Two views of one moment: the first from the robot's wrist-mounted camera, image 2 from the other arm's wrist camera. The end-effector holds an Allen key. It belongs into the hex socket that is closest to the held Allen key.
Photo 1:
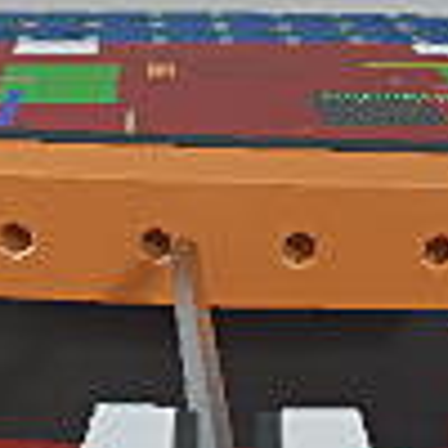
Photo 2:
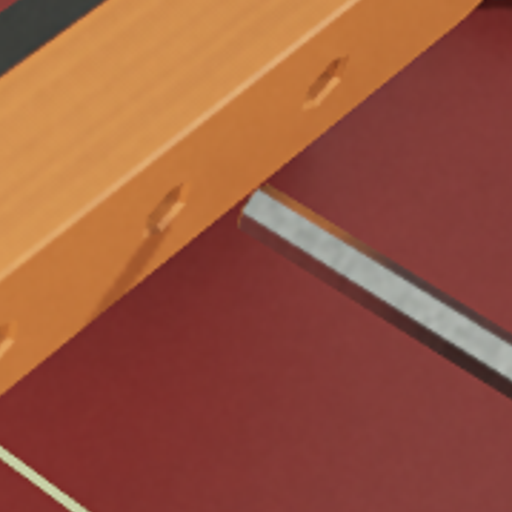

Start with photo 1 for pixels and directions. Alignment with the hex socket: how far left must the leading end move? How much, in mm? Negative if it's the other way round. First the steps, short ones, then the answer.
Leading end at [183, 249], hex socket at [155, 246]
Gap along the axis ≈ 5.3 mm
Pushed straight in, it lands at [185, 234]
Its miss has a component of 27.6 px right
Scale that way ≈ 6.52 px/mm
Offset = 27.6 / 6.52 = 4.2 mm
=> 4.2
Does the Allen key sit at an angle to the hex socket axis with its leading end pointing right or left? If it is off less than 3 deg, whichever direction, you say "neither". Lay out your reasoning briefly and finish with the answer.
Leading end at [183, 249]
50 mm back along its center line: [209, 428]
If it were straight, that would be at [159, 444]
The difference has a component of 46.8 px right
At about 9.53 px/mm, that's 46.8 / 9.53 = 4.9 mm
Its back end leans asin(4.9 / 50) = 6° that way, so its leading end points left
=> Left
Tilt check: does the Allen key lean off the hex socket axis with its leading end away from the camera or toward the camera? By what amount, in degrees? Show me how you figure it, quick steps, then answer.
If it were straight, the Allen key would be seen about 25° from end-on
It's seen about 22° from end-on
Its back end leans 25 - 22 = 3° toward the camera, so its leading end points away from the camera
=> Away, 3 deg
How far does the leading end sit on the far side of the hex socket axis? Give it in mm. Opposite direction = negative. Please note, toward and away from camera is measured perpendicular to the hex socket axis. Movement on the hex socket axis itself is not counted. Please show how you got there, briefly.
Photo 1: leading end at [183, 249], hex socket at [155, 246]
Photo 2: leading end at [250, 204], hex socket at [167, 210]
Let g be the gap along the axis, d the offset away from photo 1's camera, and s the offset to the right in photo 1
s ≈ 4.2 mm
In photo 1 it looks -0.3 mm out along the axis: 0.42 g + 0.91 d - 0.03 s = -0.3
In photo 2 it looks 5.3 mm out along the axis: 0.95 g + 0.23 d + 0.21 s = 5.3
Solving: g = 5.3 mm, d = -2.6 mm
=> -2.6
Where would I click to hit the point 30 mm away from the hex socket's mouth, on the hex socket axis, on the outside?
[137, 342]
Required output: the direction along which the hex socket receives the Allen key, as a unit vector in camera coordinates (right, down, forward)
[-0.02, -0.27, 0.96]
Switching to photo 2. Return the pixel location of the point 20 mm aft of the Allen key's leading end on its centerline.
[448, 327]
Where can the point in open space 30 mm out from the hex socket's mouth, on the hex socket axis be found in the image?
[435, 427]
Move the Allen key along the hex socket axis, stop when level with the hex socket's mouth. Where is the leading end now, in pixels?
[205, 168]
